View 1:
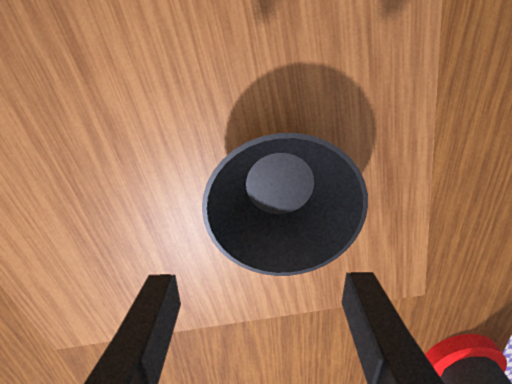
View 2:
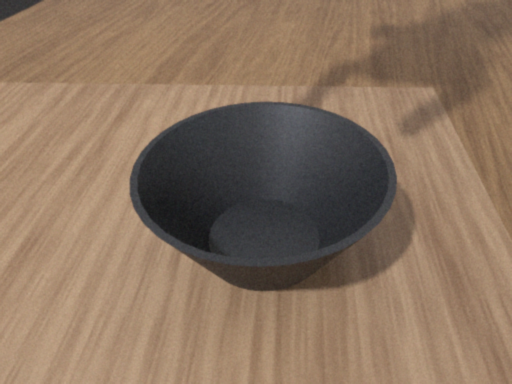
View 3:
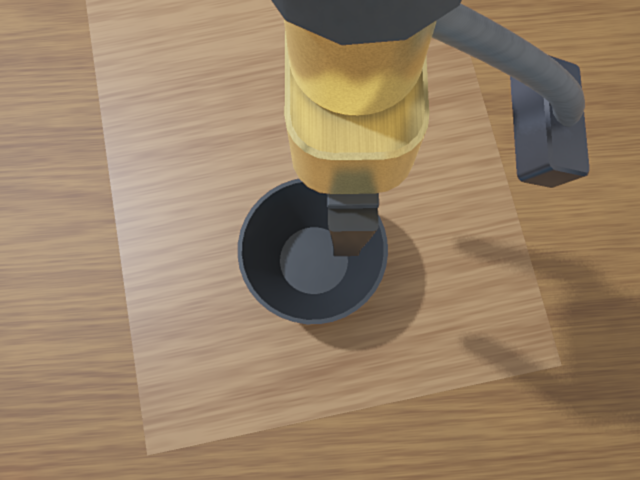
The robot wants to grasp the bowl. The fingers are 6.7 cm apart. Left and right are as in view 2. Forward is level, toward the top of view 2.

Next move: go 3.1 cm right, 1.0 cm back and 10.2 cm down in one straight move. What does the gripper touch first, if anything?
The bowl
